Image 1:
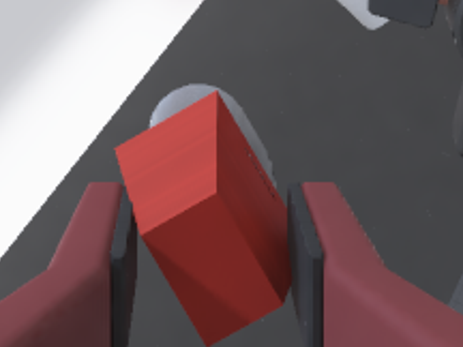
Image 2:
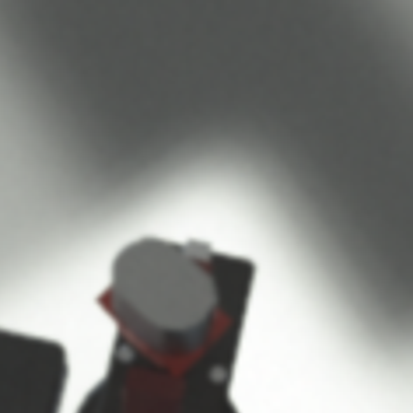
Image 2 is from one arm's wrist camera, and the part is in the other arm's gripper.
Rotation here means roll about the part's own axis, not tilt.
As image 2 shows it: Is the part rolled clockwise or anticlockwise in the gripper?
Clockwise
